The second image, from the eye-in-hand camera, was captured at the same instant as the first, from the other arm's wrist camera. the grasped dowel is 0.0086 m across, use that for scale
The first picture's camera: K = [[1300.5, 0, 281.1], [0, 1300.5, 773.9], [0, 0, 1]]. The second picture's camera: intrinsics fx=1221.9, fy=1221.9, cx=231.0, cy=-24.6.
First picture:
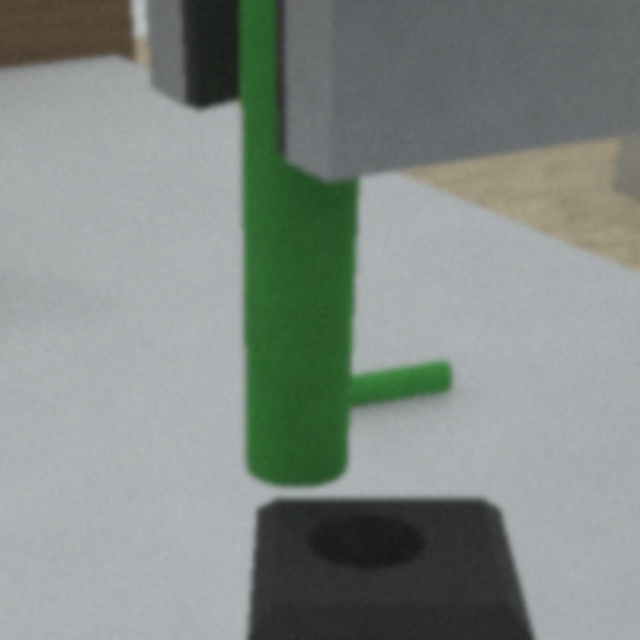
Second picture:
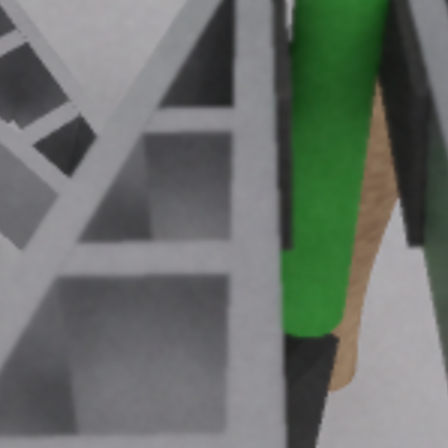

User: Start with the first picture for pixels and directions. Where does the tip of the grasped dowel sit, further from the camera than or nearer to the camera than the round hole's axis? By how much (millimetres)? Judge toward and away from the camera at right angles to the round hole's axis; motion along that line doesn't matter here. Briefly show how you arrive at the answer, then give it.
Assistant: The first picture: tip at (296, 464), round hole at (366, 540)
The second picture: tip at (304, 306), round hole at (217, 322)
Let g be the gap along the axis, d the offset away from the first picture's camera, and s the offset to the right in the first picture
s ≈ -5.8 mm
In the first picture it looks 6.1 mm out along the axis: 0.89 g + 0.45 d + 0.01 s = 6.1
In the second picture it looks 9.0 mm across the axis (right is positive): 0.83 d - 0.56 s = 9.0
Solving: g = 3.4 mm, d = 6.9 mm
Final answer: further, 6.9 mm
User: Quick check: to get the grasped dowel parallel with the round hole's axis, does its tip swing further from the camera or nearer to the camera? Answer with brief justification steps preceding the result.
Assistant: Tip at (296, 464)
20 mm back along its center line: (300, 214)
If it were straight, that would be at (296, 210)
The difference has a component of 3.7 px nearer to the camera
At about 3.44 px/mm, that's 3.7 / 3.44 = 1.1 mm
Its tail end leans asin(1.1 / 20) = 3° that way, so its tip points further from the camera
Final answer: nearer
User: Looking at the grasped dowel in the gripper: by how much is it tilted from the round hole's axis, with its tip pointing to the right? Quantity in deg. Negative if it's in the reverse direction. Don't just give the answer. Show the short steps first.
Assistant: Tip at (296, 464)
20 mm back along its center line: (300, 214)
If it were straight, that would be at (296, 210)
The difference has a component of 4.0 px to the right
At about 13.54 px/mm, that's 4.0 / 13.54 = 0.3 mm
Its tail end leans asin(0.3 / 20) = 1° that way, so its tip points to the left
Final answer: -1
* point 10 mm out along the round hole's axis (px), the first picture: (370, 421)
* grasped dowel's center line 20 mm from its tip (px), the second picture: (321, 161)
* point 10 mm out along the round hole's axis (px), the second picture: (226, 256)
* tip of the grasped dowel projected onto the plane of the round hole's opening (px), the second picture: (300, 328)
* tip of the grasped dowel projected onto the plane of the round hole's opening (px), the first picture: (296, 503)
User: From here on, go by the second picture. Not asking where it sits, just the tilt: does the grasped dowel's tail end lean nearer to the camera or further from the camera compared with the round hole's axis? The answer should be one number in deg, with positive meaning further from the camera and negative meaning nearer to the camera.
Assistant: +1
